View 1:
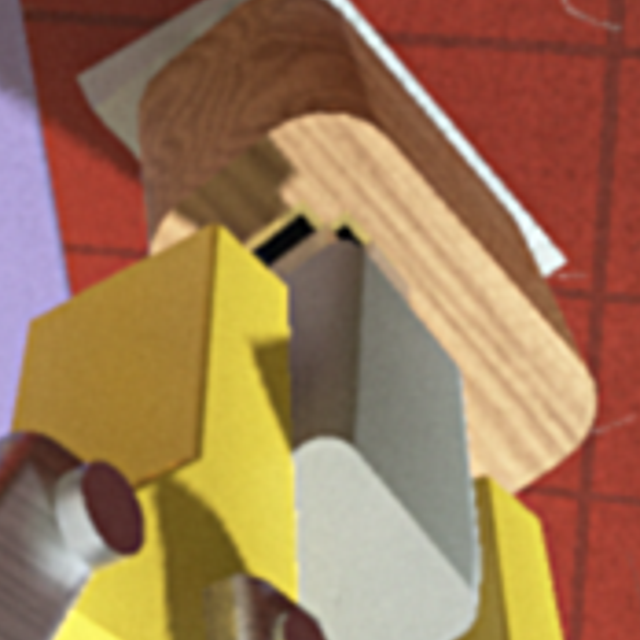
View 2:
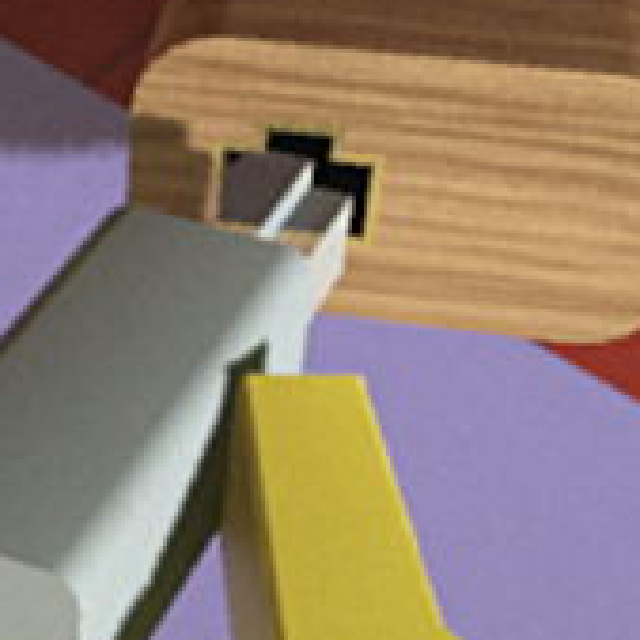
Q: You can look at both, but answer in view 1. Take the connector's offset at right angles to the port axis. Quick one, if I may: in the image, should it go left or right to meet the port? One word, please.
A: left

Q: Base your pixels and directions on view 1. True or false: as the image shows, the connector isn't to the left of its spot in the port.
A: True

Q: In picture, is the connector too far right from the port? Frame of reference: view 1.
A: Yes

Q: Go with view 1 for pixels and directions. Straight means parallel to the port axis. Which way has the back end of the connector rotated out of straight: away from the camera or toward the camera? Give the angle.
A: Toward the camera, 13°

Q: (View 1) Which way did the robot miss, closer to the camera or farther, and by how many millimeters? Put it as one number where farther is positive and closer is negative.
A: -2 mm

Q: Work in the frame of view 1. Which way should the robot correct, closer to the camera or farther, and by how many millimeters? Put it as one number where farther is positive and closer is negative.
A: +2 mm

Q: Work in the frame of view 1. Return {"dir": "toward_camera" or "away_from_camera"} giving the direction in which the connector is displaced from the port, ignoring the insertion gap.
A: {"dir": "toward_camera"}

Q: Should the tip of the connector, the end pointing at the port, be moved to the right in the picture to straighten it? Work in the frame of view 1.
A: No

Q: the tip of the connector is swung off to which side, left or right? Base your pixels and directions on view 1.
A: right

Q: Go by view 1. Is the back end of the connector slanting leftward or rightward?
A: It slants leftward.
